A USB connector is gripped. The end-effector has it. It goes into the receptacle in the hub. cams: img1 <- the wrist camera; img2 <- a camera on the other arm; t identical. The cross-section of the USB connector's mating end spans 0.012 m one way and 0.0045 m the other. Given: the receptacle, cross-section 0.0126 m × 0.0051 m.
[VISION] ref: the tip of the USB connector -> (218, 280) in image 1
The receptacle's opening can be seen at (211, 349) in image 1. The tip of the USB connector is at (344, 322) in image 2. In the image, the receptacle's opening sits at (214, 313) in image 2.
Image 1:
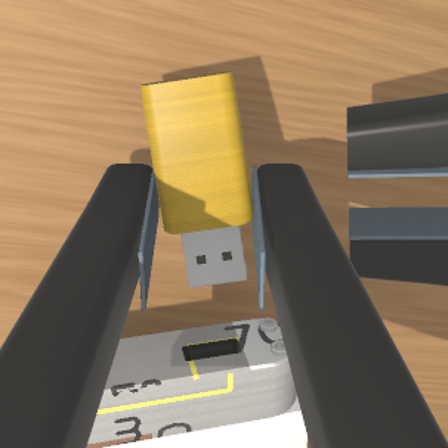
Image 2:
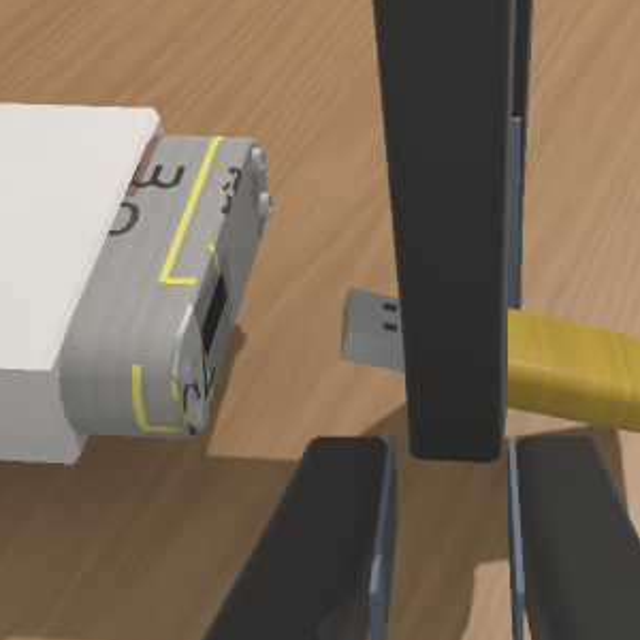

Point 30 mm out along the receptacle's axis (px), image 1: (211, 231)
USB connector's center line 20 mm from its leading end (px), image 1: (203, 187)
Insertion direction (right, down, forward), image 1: [0.00, 0.90, 0.44]
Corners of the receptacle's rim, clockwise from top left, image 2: (221, 269), (227, 296), (207, 359), (200, 331)
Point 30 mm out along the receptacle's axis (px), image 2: (432, 323)
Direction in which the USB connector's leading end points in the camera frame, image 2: [-0.96, -0.19, -0.20]
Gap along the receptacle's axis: 18 mm
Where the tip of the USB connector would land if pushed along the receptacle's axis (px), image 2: (211, 316)
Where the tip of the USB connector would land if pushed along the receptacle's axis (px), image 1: (218, 350)
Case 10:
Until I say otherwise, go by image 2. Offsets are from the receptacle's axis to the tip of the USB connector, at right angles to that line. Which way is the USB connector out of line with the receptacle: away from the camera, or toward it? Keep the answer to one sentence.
It is out of line toward the camera.
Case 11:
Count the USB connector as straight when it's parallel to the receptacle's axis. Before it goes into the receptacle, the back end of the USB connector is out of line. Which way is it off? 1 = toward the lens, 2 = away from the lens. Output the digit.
2
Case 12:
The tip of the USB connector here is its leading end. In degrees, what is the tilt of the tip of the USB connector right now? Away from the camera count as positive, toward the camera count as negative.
-16°
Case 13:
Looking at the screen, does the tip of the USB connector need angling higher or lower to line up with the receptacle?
Lower
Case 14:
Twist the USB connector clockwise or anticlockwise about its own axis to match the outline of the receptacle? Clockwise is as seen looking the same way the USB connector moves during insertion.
Anticlockwise
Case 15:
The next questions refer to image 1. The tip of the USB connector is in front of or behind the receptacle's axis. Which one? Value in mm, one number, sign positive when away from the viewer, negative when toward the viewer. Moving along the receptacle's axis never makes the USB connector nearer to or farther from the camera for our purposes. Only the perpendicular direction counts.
0
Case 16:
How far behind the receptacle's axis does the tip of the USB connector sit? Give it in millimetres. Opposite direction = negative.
0
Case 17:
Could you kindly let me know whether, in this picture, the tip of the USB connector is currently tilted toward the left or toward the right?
The tip is tilted toward the right.
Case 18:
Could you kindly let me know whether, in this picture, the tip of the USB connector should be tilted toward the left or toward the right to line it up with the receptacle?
The tip should be tilted toward the left.
